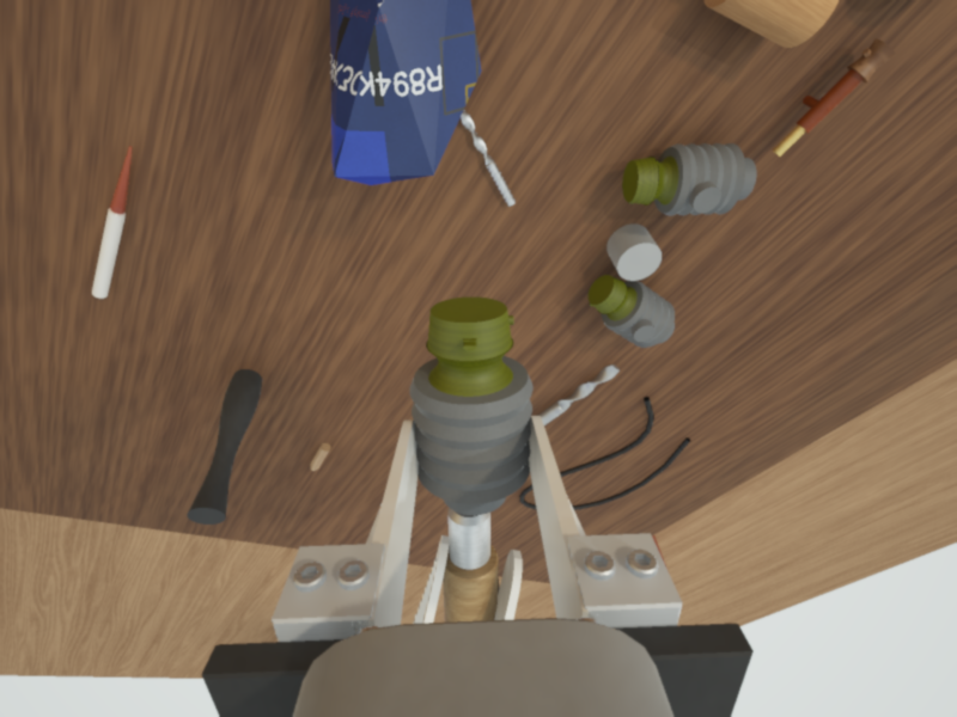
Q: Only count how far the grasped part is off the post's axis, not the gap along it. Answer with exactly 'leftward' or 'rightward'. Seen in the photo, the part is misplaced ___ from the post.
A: rightward

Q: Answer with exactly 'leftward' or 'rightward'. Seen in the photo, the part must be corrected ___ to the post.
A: leftward

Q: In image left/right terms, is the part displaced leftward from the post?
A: No

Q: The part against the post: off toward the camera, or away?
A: toward the camera

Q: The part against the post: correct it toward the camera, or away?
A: away

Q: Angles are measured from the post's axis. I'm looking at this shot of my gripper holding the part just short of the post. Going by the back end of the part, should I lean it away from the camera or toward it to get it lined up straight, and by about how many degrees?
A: Away from the camera, 2°

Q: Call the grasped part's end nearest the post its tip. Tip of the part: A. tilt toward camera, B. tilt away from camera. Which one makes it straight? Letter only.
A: A

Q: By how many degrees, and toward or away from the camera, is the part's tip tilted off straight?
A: 2 degrees, away from the camera.
